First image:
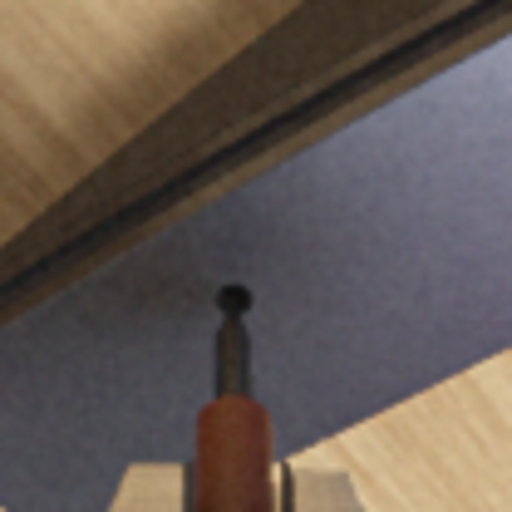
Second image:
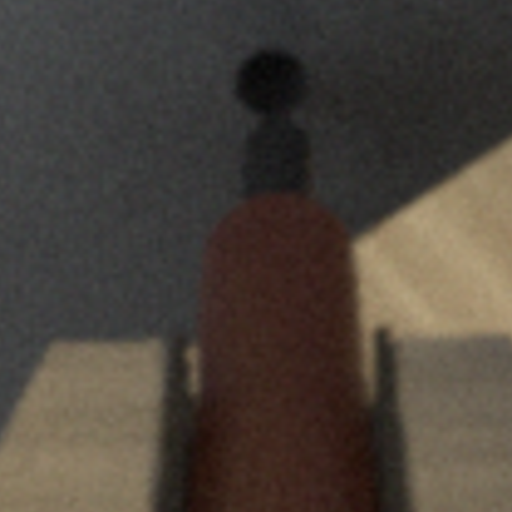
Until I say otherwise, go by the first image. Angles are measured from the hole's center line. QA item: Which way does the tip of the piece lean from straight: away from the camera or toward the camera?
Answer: The tip leans 6° toward the camera.

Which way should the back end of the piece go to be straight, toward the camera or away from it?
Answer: Toward the camera, by 6°.

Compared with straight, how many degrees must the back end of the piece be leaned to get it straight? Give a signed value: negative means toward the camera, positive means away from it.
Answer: -6°

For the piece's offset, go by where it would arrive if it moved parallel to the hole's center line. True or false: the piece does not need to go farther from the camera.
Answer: False

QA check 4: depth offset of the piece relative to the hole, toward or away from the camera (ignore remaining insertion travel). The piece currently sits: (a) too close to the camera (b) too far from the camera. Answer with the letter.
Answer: a
